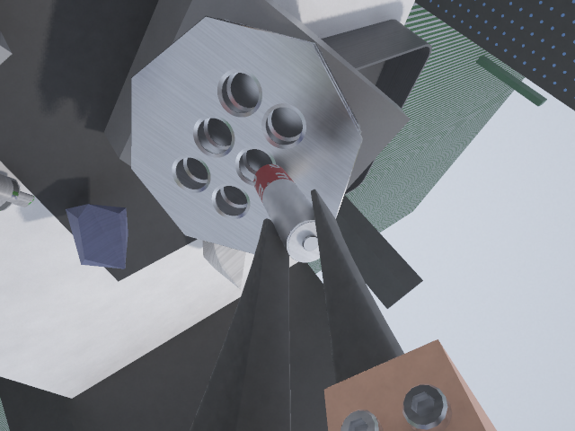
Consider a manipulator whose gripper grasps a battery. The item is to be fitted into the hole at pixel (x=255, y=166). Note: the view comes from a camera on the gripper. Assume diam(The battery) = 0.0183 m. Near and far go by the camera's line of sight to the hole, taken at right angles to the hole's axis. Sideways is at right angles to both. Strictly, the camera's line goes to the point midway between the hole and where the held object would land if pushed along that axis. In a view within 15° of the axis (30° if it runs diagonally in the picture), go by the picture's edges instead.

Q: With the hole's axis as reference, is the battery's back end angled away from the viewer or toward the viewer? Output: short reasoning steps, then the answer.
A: Tip at (270,180)
50 mm back along its center line: (298,223)
If it were straight, that would be at (246,225)
The difference has a component of 23.1 px toward the viewer
At about 2.16 px/mm, that's 23.1 / 2.16 = 10.7 mm
Its back end leans asin(10.7 / 50) = 12° that way, so its tip points away from the viewer
=> Toward

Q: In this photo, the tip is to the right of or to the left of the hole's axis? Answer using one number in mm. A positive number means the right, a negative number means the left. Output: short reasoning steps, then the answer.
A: Tip at (270,180), hole at (255,166)
Gap along the axis ≈ 6.9 mm
Pushed straight in, it lands at (272,175)
Its miss has a component of 19.4 px to the right
Scale that way ≈ 1.85 px/mm
Offset = 19.4 / 1.85 = 10.5 mm
=> 10.5

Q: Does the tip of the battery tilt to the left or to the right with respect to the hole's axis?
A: Left
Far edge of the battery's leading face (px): (262,195)
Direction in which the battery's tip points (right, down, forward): [-0.27, -0.43, 0.86]
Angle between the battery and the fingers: 16 degrees
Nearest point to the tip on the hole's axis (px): (252,171)
